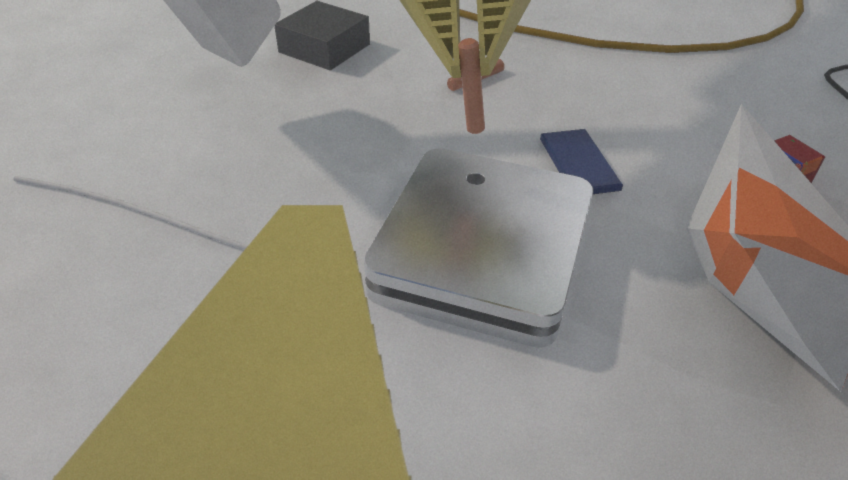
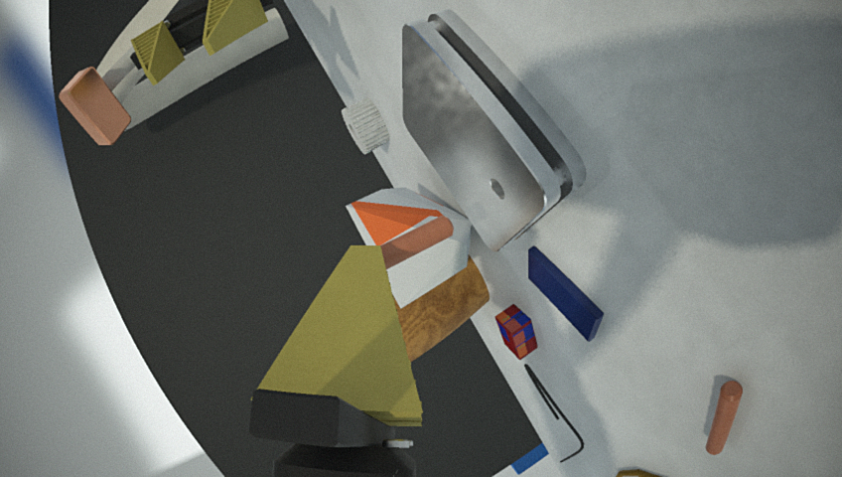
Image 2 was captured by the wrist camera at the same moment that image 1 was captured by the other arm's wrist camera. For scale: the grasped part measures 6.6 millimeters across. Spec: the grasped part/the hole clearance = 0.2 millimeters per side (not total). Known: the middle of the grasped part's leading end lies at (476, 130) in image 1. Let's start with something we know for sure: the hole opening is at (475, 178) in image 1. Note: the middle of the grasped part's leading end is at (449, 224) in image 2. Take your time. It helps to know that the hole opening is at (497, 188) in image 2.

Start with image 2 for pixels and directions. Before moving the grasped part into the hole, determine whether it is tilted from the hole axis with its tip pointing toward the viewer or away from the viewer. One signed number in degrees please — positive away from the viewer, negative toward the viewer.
+7
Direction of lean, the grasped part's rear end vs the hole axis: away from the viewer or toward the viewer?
Toward
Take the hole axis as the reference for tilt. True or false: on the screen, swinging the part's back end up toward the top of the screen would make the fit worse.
True
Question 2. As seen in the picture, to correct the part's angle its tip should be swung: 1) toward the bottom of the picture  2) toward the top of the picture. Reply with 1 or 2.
2
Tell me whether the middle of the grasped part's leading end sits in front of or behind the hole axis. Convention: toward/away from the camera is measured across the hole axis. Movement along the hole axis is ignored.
In front
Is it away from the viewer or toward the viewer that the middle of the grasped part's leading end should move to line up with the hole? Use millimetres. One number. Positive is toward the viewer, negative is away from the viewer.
-2
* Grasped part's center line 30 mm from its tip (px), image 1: (469, 53)
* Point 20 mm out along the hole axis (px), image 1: (479, 134)
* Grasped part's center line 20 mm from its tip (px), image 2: (388, 255)
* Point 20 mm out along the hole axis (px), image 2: (443, 220)
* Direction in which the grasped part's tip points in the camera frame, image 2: [0.86, -0.43, 0.28]
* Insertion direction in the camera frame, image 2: [0.85, -0.51, 0.16]
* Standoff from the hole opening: 20 mm
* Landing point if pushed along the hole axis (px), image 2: (502, 192)
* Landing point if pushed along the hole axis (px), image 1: (472, 174)
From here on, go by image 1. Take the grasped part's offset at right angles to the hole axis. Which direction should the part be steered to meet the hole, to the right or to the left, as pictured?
It should be steered to the right.
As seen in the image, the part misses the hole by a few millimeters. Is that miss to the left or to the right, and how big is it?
To the left, 1 mm
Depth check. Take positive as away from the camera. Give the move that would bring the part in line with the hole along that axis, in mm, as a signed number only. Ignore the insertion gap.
-3
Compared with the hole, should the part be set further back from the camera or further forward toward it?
Further forward
